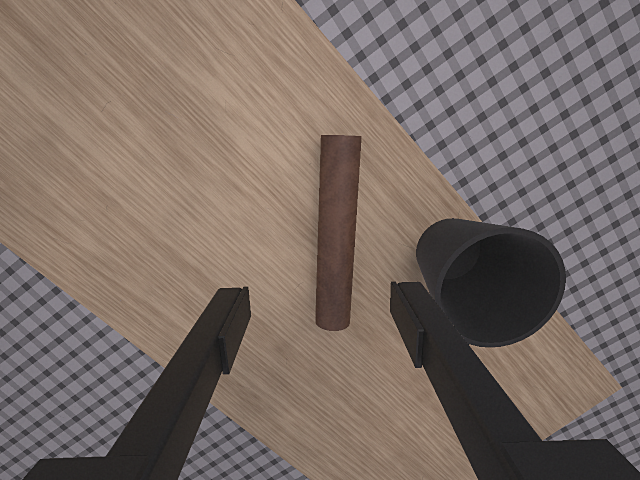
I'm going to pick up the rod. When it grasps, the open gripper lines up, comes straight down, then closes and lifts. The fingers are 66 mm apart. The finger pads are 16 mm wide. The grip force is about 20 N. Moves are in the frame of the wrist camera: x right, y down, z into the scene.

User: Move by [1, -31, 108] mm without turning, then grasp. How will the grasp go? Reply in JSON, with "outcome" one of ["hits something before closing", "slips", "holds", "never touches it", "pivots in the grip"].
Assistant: {"outcome": "holds"}

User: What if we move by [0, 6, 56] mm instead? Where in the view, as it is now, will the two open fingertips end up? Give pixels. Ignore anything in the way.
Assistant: [268, 293] and [371, 290]

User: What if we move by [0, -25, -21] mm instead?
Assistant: [239, 250] and [401, 245]

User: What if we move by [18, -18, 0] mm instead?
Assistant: [287, 263] and [427, 259]

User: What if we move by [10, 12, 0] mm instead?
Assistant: [270, 326] and [410, 321]
